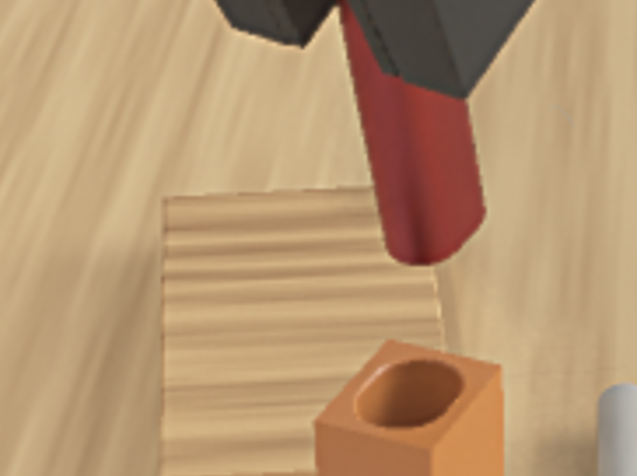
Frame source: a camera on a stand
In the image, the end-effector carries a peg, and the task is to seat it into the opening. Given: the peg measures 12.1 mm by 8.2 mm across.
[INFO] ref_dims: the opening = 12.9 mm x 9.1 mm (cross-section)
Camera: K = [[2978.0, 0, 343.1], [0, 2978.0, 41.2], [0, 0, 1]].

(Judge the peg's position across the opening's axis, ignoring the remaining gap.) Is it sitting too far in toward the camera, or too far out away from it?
Too far out away from it
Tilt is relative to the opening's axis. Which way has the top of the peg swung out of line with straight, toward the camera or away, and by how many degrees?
Toward the camera, 13°
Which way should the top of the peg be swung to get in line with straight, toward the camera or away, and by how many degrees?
Away from the camera, 13°
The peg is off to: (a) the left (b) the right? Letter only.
b
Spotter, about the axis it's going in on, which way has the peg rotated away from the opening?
Clockwise
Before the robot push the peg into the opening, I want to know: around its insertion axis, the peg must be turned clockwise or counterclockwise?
Counterclockwise
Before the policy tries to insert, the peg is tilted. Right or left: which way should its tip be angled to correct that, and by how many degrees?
Left, 7 degrees
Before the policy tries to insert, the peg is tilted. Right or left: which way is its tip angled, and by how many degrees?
Right, 7 degrees
